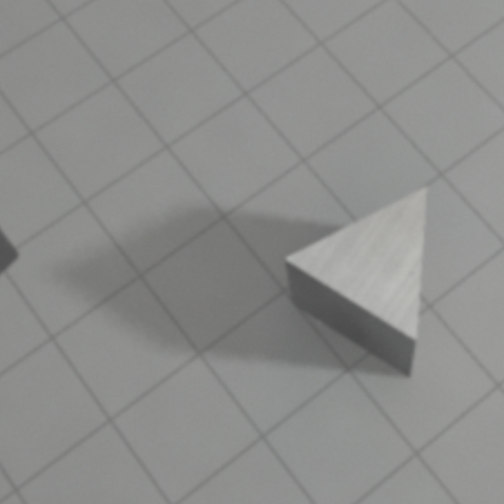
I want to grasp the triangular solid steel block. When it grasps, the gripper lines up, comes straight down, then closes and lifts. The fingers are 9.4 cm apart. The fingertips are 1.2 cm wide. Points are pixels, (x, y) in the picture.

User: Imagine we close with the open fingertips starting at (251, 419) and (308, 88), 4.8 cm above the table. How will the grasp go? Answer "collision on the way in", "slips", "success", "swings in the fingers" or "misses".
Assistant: misses
